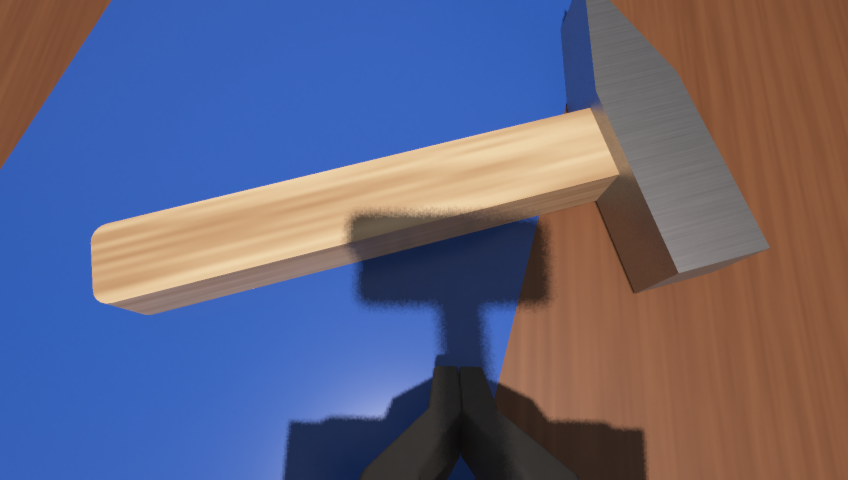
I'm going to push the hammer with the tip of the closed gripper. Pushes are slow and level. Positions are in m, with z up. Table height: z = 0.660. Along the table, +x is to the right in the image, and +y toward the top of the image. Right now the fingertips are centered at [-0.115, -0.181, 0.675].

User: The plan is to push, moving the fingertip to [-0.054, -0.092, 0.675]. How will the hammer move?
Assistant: It slides, and turns clockwise by about 15° (seen from above).

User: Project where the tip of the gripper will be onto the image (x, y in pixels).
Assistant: [617, 136]
